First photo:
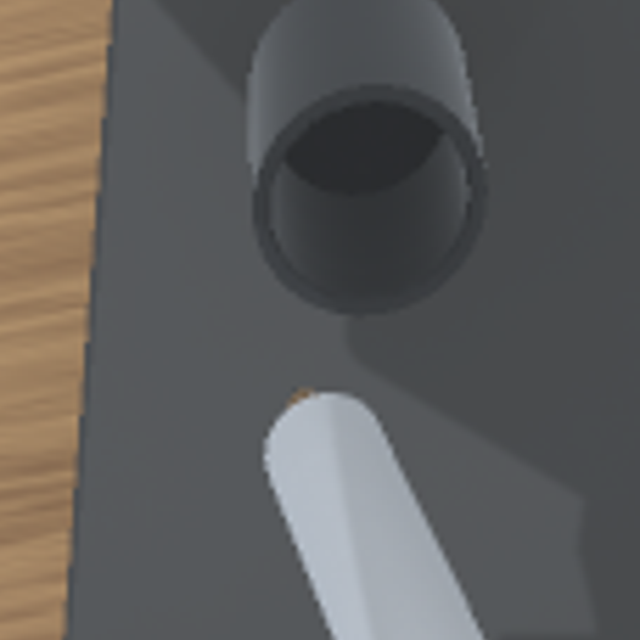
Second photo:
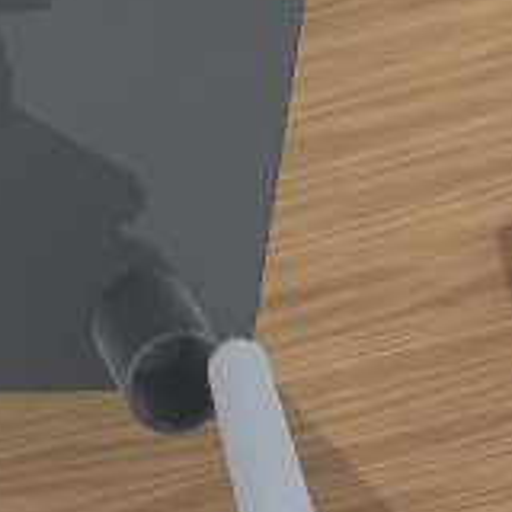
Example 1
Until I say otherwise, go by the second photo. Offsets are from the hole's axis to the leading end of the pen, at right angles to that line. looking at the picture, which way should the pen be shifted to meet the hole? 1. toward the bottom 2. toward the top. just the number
1
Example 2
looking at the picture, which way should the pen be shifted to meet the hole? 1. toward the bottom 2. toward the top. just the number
1
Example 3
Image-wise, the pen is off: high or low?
High
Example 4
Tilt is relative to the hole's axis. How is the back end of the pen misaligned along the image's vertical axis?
Tilted down
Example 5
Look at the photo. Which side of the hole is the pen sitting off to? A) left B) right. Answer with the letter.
B
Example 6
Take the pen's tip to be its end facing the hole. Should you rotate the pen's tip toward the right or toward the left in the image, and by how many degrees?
Toward the left, 8°
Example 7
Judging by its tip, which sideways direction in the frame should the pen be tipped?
Left
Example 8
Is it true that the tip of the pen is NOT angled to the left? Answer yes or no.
yes
